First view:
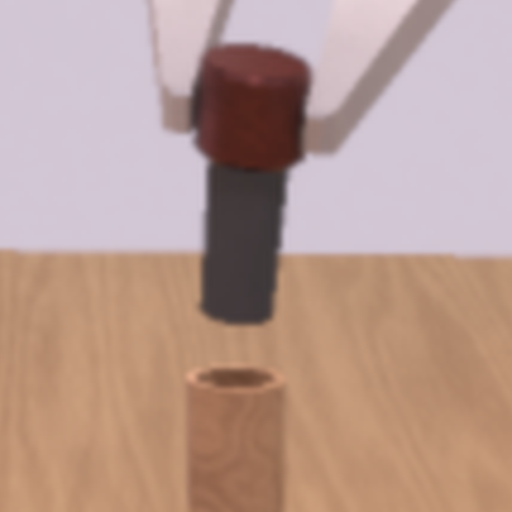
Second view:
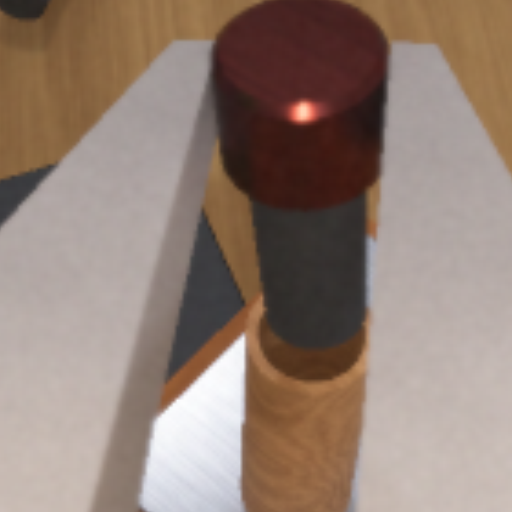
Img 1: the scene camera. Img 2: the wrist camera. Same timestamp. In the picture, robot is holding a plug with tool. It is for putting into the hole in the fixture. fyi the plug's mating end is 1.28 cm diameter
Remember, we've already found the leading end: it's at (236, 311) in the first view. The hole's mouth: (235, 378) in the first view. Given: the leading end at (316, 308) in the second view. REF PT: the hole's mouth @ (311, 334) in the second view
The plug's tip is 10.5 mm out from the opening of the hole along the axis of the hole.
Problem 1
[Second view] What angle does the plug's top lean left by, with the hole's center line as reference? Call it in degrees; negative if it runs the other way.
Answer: 6
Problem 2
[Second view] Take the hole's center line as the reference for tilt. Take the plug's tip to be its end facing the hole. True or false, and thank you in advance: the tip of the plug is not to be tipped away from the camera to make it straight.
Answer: False
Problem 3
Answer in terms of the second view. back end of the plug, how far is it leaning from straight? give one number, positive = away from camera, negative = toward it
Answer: +8°
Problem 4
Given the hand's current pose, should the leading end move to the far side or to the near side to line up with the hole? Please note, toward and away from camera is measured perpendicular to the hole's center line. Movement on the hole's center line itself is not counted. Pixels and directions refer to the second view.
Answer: Far side
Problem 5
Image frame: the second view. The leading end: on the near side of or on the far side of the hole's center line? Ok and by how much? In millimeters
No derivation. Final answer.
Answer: 2.2 mm to the near side
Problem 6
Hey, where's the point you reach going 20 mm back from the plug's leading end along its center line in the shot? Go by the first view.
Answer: (246, 194)
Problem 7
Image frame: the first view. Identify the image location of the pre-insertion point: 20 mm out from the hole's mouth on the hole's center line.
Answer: (235, 256)
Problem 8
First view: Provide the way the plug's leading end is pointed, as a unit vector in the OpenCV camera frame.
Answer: [-0.16, 0.85, 0.51]
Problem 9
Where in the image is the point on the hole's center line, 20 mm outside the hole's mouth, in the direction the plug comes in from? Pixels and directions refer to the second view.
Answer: (320, 249)
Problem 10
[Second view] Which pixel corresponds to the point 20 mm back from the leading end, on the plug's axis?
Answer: (308, 194)
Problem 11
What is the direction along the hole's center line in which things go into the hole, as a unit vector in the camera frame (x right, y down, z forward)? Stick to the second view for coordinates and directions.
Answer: [-0.11, 0.62, 0.78]
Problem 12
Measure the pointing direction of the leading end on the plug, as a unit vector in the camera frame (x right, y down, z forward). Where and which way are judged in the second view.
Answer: [-0.01, 0.73, 0.68]
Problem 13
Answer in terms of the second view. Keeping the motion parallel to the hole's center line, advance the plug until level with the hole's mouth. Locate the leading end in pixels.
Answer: (311, 350)
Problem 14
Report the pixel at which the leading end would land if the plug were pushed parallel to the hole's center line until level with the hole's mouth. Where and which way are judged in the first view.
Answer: (237, 374)
